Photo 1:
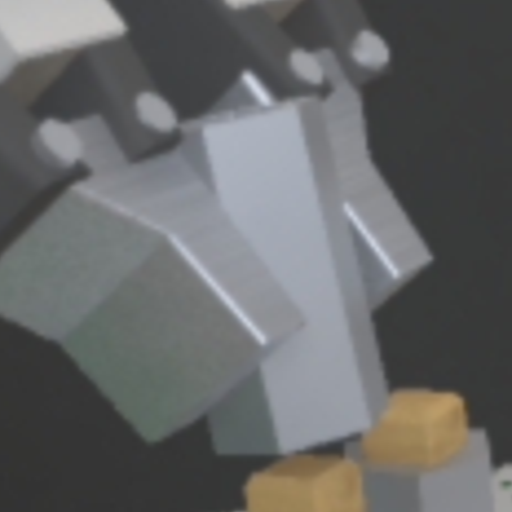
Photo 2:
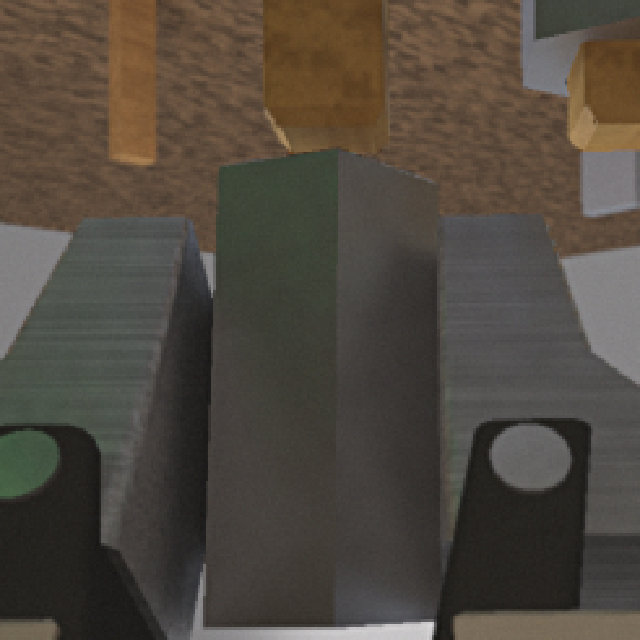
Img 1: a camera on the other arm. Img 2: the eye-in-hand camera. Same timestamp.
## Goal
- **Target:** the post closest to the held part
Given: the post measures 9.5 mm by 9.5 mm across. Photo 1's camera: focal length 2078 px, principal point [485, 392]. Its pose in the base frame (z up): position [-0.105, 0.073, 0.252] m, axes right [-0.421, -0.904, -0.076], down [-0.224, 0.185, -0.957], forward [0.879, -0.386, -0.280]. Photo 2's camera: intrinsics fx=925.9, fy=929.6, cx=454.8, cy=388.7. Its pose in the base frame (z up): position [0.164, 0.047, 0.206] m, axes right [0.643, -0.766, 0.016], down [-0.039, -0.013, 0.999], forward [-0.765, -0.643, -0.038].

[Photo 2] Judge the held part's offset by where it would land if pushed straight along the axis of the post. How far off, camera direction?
1 mm too far from the camera.
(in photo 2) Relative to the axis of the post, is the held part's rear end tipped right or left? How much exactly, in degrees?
Left, 1°
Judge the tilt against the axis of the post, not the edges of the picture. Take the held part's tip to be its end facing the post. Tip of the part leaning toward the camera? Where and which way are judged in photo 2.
No
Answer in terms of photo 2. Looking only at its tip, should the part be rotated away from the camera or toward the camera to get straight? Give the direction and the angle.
Toward the camera, 9°
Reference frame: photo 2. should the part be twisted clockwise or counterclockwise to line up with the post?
counterclockwise
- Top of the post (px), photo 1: [301, 466]
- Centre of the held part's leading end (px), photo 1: [304, 430]
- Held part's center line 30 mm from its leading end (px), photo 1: [239, 156]
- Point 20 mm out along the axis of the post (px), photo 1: [282, 286]
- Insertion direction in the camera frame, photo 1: [0.08, 0.96, 0.28]
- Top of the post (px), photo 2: [330, 140]
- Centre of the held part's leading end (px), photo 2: [325, 196]
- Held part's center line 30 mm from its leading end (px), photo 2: [321, 563]
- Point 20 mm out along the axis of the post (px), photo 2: [333, 383]
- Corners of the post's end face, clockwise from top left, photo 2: [274, 125], [375, 124], [381, 154], [289, 154]
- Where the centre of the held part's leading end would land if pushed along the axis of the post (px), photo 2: [324, 145]
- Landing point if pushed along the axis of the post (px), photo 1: [308, 468]
